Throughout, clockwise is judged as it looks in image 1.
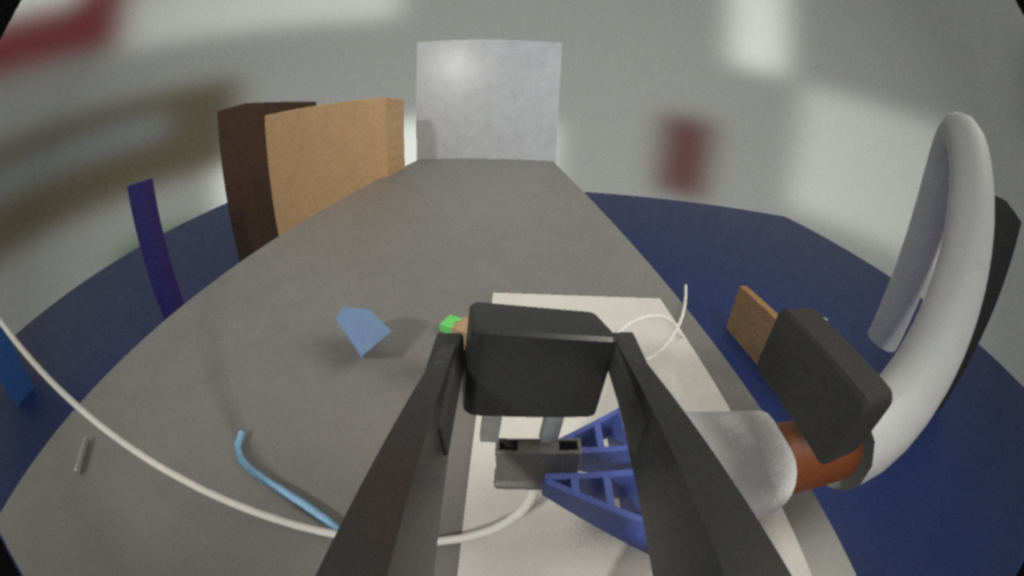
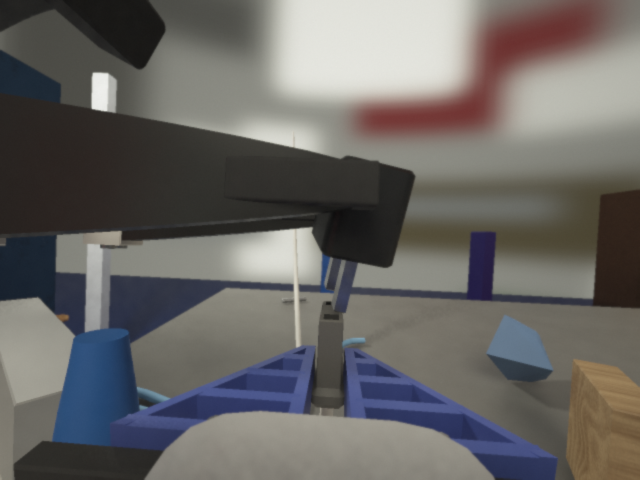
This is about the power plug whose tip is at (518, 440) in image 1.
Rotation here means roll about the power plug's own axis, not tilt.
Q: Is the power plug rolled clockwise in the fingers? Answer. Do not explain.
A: No
